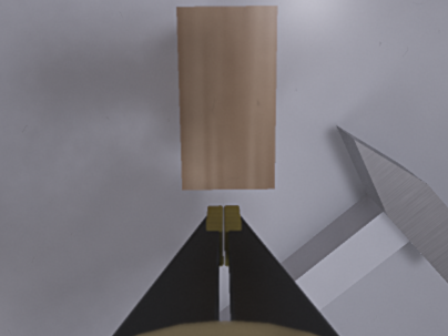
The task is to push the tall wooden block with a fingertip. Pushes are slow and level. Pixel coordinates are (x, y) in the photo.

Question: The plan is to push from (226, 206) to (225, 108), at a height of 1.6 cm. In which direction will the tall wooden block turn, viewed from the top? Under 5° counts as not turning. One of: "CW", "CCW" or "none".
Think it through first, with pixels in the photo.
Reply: In the photo, it goes mostly up.
The center of mass is at (226, 83). Projected to the push's height, it's at (225, 77).
The push's line passes through the center of mass.
Pushing up, through the center of mass, slides it with almost no turn.
Answer: none
